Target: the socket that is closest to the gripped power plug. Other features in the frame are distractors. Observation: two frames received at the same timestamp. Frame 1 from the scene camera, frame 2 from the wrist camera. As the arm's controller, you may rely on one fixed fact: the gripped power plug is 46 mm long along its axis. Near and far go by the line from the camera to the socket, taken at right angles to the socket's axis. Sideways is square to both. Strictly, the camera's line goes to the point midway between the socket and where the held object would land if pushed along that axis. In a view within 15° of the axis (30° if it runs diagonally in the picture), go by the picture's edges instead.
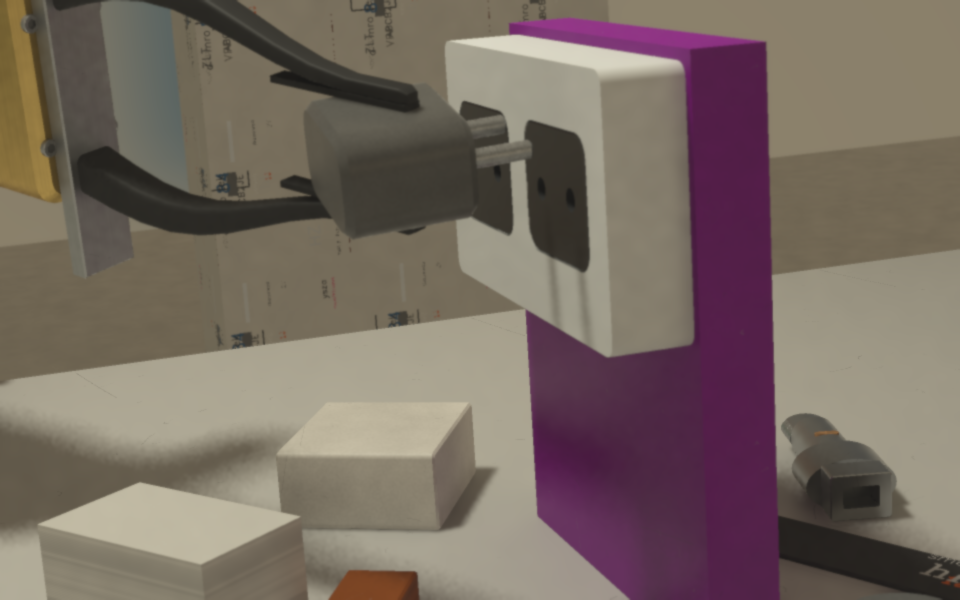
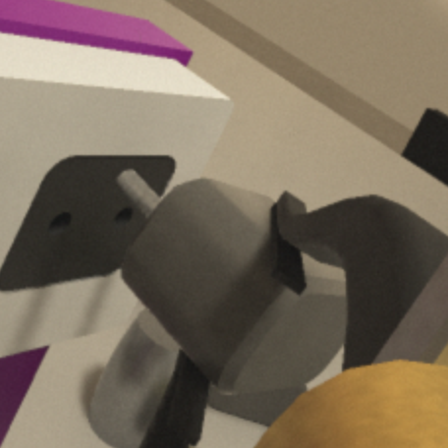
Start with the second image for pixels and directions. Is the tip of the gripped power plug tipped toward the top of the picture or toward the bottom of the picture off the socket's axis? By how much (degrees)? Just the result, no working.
4° up

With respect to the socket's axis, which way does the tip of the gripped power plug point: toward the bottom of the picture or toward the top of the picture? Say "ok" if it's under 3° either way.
up

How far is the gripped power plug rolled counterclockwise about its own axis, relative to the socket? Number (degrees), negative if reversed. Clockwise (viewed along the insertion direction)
-11

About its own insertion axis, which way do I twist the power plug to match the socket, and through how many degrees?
Counterclockwise, through 11 degrees.

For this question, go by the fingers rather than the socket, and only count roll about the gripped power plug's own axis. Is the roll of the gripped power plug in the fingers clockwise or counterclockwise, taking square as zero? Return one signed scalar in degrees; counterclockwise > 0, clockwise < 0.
0
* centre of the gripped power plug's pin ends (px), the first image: [517, 136]
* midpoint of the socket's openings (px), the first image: [555, 194]
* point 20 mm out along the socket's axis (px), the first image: [474, 203]
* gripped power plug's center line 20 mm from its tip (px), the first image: [434, 150]
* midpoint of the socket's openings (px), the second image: [93, 220]
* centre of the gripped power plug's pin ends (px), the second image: [151, 184]
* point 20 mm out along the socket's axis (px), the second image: [154, 277]
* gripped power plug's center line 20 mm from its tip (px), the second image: [213, 247]
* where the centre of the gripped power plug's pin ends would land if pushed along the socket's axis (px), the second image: [123, 161]
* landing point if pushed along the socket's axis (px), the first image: [553, 132]
